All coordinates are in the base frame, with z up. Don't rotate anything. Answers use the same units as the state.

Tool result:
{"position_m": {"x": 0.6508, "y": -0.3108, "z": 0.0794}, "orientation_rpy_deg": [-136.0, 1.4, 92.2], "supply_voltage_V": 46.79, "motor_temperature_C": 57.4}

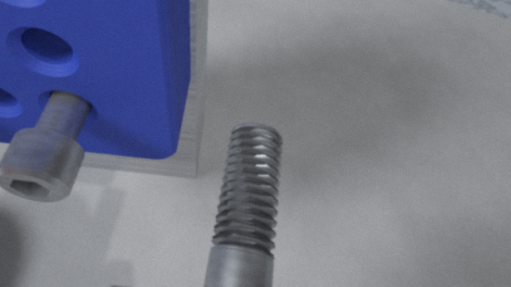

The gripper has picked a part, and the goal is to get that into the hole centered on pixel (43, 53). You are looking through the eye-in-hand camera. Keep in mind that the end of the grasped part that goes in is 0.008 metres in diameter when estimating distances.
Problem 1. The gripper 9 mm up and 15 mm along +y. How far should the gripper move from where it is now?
{"x": 0.0000, "y": 0.0150, "z": 0.0090}
